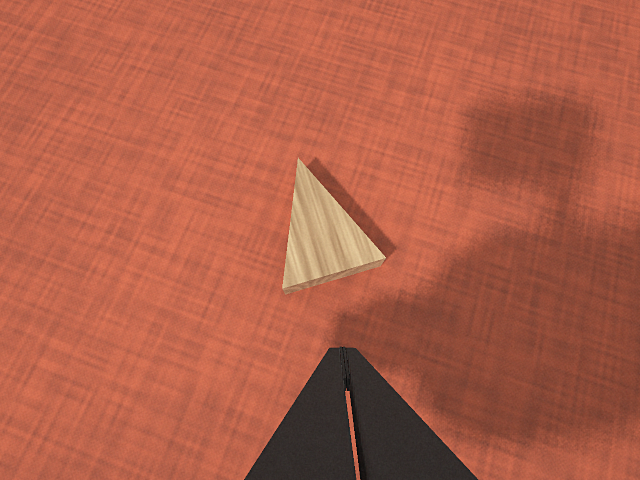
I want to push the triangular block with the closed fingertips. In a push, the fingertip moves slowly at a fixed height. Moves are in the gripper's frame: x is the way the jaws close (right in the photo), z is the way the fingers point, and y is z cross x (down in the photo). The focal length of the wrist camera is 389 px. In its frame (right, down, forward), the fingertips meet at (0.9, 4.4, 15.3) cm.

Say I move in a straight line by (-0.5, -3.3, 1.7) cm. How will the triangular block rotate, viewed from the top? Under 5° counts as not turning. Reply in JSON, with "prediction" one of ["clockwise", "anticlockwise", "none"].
{"prediction": "none"}
